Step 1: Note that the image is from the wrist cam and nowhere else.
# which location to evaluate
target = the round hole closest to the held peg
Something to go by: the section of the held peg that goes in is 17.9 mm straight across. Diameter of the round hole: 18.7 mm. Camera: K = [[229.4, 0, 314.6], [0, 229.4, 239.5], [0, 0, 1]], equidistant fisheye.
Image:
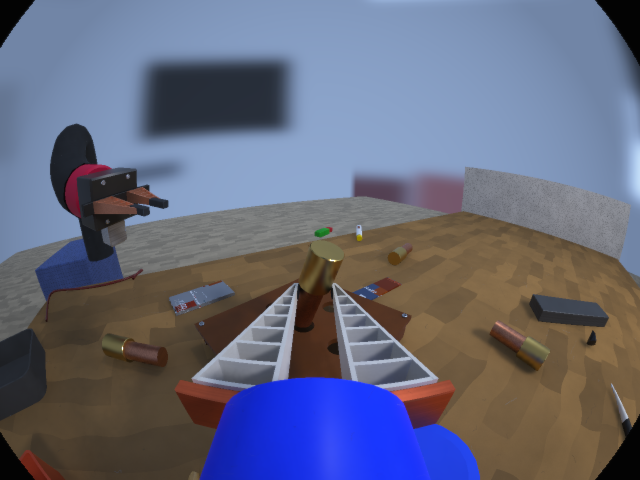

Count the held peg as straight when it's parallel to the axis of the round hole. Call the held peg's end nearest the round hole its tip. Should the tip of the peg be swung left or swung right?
It should be swung right.
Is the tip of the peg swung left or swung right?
It's swung left.
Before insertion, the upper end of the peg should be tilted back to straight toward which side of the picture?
Left
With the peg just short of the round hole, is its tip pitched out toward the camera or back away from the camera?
Back away from the camera
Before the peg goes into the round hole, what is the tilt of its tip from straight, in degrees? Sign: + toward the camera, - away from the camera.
-12°
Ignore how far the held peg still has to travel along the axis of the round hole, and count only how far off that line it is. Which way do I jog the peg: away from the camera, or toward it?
away
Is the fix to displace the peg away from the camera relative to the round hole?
Yes
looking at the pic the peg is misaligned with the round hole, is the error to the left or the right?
to the left
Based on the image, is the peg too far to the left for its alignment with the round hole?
Yes
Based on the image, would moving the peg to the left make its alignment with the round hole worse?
Yes
